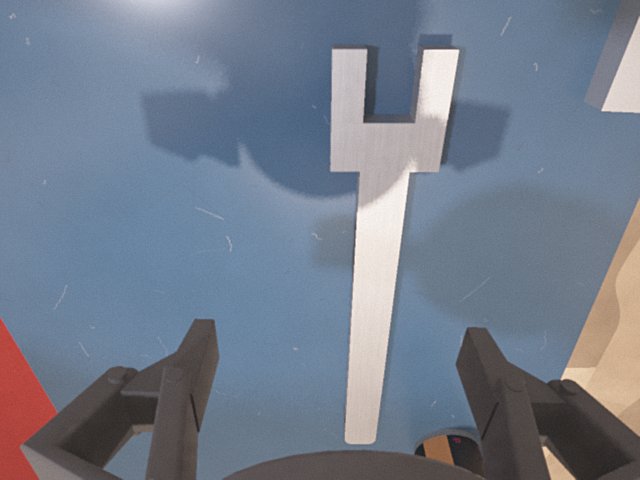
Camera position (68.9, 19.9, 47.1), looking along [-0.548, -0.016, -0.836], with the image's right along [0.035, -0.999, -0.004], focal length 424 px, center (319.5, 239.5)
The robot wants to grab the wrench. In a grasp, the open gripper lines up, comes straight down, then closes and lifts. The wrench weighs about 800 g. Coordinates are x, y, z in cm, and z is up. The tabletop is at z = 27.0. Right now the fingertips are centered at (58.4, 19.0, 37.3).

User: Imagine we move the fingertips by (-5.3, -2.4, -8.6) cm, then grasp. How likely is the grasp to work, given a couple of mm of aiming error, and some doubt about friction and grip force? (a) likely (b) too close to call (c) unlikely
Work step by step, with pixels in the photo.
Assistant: Open fingertips: (300, 293) and (441, 298)
Their height above the table: 1.7 cm
Way in: clear.
Between the pads: nothing. They close 0.3 cm short of it.
Answer: c
